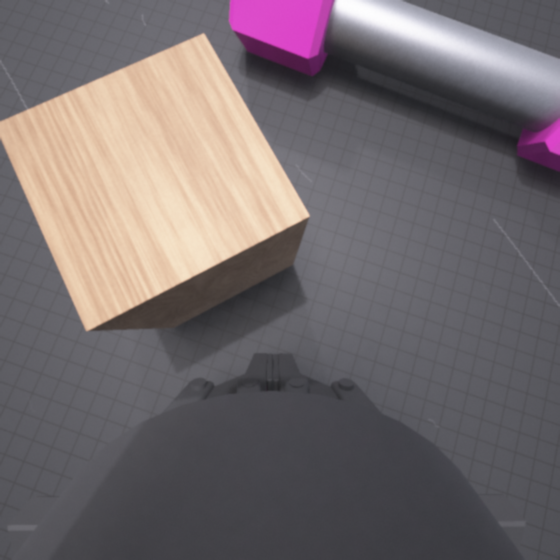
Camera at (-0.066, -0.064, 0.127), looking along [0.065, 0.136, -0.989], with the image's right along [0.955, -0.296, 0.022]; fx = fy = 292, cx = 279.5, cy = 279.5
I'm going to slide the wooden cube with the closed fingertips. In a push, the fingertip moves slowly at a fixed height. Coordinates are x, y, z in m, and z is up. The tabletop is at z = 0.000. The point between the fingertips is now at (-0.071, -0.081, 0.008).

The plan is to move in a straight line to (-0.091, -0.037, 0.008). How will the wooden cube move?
It slides, and turns clockwise by about 25° (seen from above).
